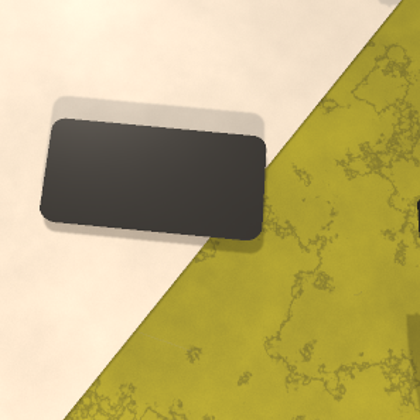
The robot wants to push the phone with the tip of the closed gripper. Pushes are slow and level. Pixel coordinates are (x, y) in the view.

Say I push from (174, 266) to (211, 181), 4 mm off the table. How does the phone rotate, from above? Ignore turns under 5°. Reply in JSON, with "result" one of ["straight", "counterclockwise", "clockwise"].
{"result": "counterclockwise"}
